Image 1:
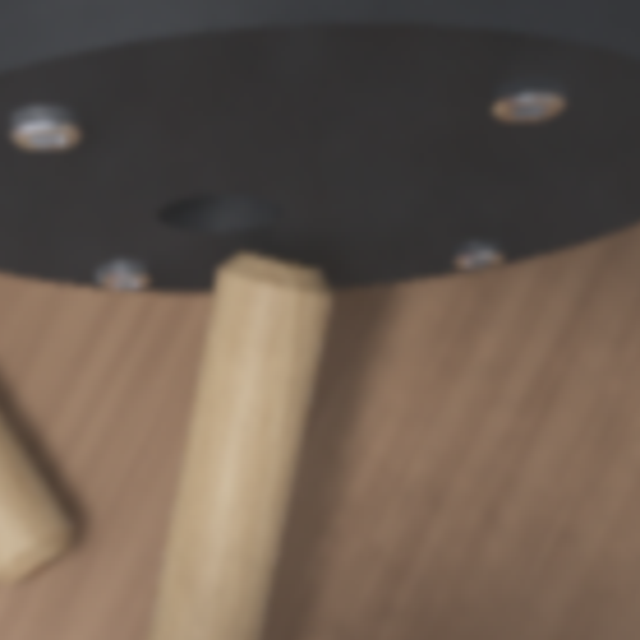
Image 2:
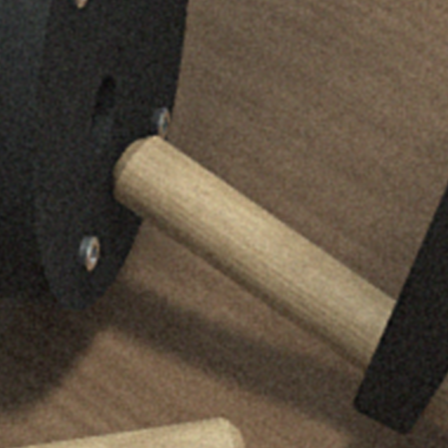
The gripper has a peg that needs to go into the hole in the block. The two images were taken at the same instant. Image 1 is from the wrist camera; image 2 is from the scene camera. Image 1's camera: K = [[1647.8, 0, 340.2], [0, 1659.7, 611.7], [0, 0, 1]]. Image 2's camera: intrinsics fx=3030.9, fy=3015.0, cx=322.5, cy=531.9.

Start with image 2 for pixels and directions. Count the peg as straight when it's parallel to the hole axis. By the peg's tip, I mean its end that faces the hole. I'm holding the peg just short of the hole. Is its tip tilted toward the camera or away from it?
Away from the camera.
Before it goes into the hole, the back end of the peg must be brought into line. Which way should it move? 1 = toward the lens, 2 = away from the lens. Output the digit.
2
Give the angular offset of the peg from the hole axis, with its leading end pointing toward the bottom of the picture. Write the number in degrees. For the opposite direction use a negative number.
-24.4
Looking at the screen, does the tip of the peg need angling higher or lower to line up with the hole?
Lower
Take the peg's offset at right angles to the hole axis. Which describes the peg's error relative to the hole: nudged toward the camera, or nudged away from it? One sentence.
It's nudged away from the camera.
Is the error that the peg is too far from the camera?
Yes
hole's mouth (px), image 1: (220, 213)
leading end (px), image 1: (280, 260)
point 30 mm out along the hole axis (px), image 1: (241, 589)
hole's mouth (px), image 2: (103, 113)
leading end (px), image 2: (126, 160)
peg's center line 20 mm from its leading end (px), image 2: (247, 244)
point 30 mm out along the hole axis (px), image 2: (327, 150)
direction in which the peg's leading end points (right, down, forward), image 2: [-0.80, -0.58, 0.15]
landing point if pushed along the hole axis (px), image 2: (115, 158)
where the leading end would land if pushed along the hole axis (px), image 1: (279, 243)
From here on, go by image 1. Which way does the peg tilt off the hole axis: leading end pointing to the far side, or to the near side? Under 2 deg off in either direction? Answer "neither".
near side
